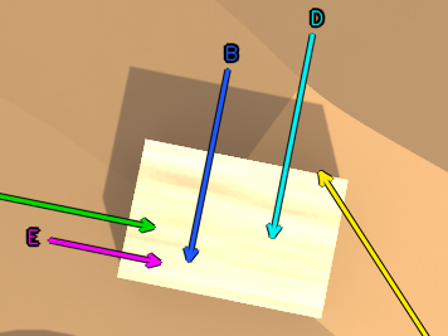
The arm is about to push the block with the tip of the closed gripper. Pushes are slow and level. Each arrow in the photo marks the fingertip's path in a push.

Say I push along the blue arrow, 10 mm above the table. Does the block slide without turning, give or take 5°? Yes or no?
No
